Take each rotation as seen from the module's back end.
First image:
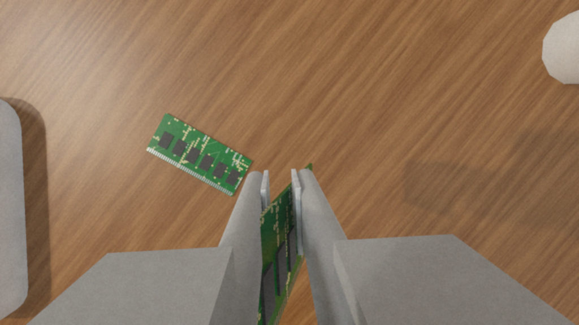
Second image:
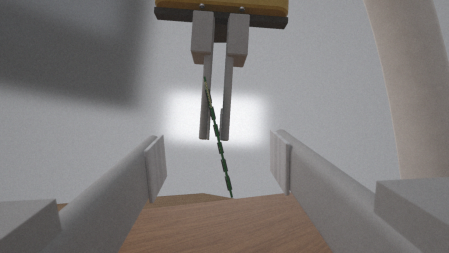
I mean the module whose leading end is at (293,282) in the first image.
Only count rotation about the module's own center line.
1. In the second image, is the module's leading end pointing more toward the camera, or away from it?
Toward
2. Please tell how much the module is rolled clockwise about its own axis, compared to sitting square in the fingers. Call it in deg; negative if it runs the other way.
16.5
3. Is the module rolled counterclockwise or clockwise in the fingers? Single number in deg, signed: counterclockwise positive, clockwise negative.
-16.5
